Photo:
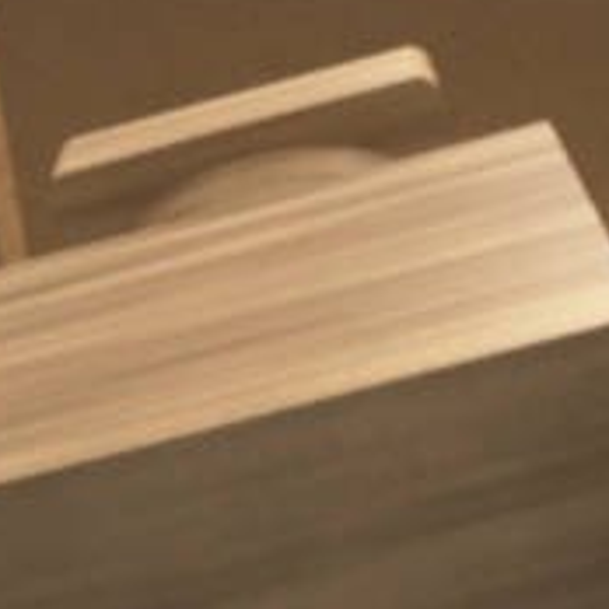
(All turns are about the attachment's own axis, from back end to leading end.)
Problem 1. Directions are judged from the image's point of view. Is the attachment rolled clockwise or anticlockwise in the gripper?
Anticlockwise

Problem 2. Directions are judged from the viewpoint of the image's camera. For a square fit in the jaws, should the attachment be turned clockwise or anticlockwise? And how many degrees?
Clockwise, 15°

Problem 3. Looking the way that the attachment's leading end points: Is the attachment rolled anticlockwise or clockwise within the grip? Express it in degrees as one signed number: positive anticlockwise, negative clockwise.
15

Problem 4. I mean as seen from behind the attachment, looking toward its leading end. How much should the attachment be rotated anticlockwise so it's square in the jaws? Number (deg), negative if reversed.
-15
